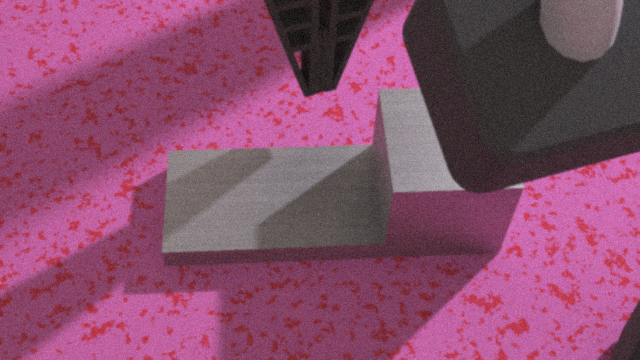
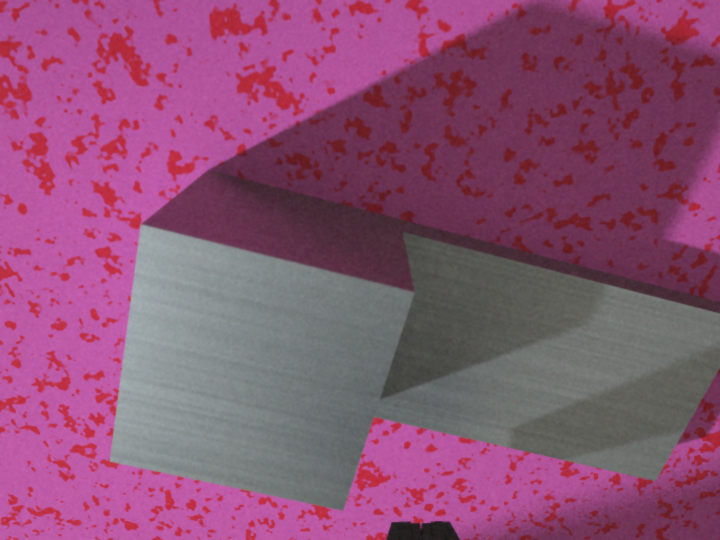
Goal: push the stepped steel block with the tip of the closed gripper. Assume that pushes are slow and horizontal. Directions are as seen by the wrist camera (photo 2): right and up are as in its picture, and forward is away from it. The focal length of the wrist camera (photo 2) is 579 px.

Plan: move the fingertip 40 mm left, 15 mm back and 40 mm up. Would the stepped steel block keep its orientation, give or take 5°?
No
